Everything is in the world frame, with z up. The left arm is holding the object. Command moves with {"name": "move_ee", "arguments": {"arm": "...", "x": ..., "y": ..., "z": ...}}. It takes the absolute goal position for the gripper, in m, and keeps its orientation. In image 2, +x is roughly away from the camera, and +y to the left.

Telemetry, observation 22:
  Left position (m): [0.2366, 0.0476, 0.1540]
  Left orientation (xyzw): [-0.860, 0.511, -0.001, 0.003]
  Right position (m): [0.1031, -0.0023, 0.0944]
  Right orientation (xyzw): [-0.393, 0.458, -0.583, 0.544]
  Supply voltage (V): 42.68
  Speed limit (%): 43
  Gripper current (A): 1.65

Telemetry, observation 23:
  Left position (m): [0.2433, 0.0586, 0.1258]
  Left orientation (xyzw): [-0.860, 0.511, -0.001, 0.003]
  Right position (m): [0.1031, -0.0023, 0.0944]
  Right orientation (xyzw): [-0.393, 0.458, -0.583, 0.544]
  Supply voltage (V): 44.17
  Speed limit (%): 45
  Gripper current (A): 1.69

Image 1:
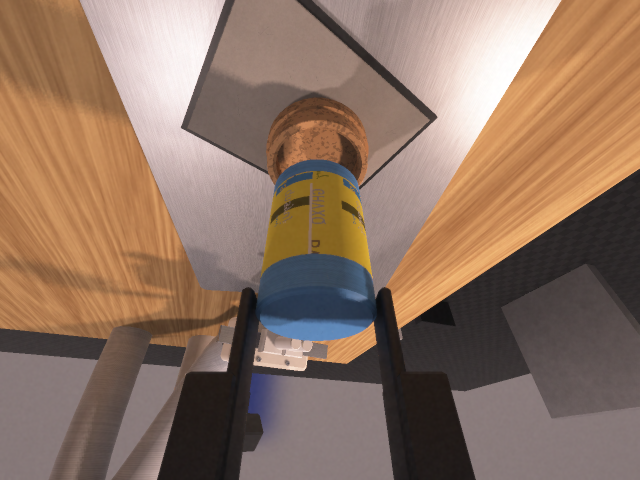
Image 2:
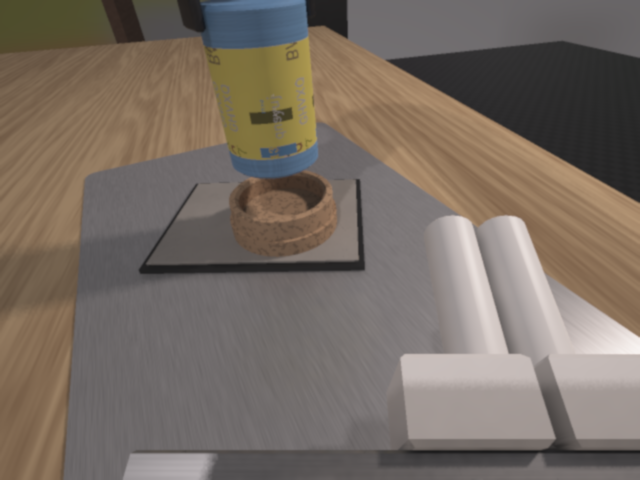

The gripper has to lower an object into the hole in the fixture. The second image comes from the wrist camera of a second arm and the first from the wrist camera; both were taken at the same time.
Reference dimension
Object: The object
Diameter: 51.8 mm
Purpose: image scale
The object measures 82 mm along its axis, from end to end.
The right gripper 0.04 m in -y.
{"name": "move_ee", "arguments": {"arm": "right", "x": 0.1031, "y": -0.0423, "z": 0.0944}}

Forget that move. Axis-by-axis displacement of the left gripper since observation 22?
[0.0067, 0.0110, -0.0282]
